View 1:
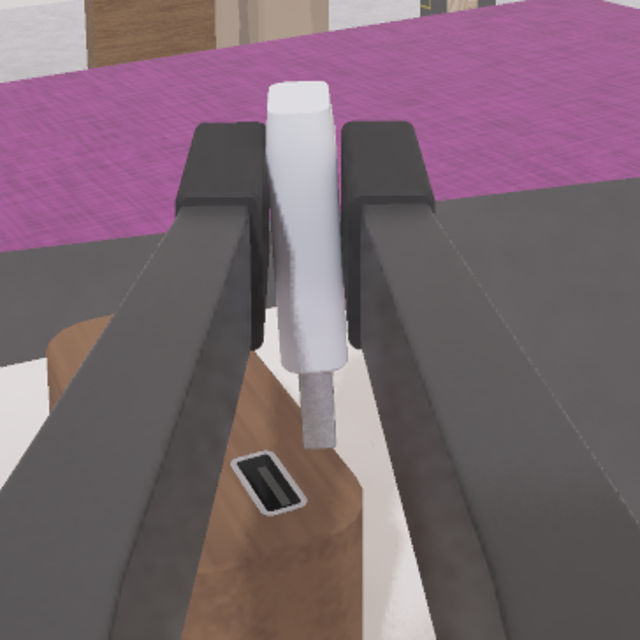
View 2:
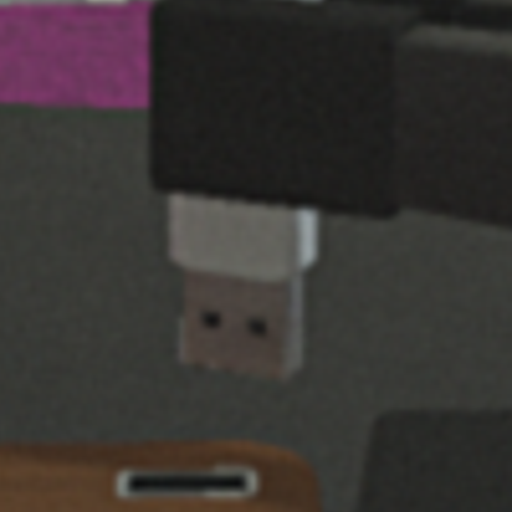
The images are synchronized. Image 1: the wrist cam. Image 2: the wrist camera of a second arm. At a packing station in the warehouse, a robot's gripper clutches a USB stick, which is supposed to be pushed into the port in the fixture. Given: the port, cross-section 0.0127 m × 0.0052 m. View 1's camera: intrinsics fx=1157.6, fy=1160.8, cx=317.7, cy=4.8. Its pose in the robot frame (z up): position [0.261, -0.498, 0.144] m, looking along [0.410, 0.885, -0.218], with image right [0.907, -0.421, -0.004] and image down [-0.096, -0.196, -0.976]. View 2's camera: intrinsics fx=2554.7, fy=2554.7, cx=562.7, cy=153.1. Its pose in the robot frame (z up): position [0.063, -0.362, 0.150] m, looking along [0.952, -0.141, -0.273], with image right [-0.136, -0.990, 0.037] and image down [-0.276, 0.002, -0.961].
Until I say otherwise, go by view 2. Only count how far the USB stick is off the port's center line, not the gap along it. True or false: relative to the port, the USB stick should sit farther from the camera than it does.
False
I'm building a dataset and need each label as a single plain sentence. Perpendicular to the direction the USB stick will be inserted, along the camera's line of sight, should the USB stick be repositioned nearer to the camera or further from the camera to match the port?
It should be repositioned nearer to the camera.
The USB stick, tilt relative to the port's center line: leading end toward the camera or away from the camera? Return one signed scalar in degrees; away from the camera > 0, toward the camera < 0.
4
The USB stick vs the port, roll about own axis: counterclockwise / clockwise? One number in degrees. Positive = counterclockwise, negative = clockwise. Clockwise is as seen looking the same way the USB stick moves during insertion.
-24
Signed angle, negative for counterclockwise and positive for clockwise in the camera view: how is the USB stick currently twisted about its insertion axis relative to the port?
24°
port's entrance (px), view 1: x=267, y=482
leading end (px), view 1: x=319, y=422
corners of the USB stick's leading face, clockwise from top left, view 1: x=303, y=398, x=334, y=396, x=336, y=448, x=303, y=450
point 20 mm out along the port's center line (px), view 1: x=266, y=355
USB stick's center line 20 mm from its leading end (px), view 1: x=310, y=292
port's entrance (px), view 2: x=187, y=483
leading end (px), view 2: x=241, y=364
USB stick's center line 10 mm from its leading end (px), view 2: x=243, y=278
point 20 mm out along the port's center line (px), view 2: x=186, y=305
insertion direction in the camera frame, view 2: [-0.04, 0.96, 0.27]
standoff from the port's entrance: 11.3 mm
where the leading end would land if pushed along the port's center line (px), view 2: x=241, y=462
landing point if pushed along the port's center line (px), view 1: x=319, y=494
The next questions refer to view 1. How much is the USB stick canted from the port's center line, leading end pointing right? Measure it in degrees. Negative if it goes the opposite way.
3
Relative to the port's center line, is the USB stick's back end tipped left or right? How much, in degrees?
left, 3°
